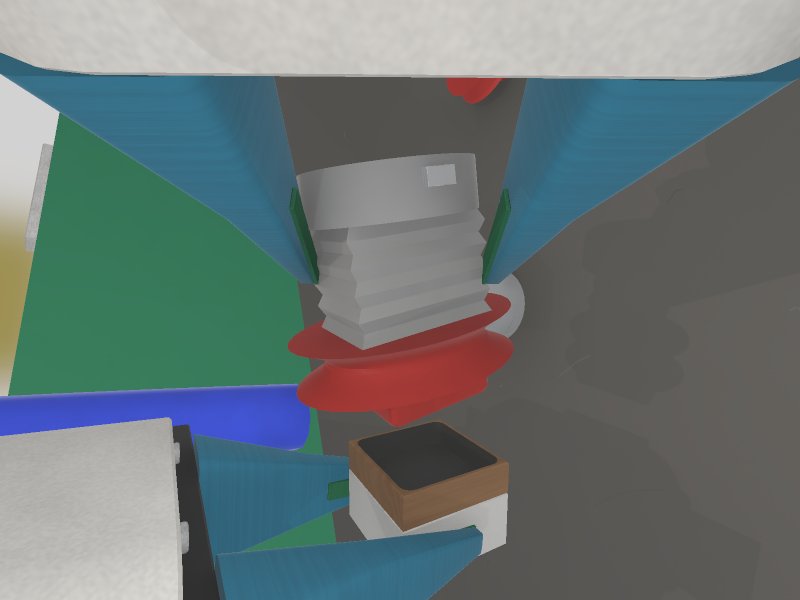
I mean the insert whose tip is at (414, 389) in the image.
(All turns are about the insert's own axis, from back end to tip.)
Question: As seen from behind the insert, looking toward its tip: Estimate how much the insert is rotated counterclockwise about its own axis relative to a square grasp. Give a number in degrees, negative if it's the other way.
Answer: 30.5
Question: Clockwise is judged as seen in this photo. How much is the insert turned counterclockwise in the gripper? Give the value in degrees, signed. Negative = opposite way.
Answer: 30.5
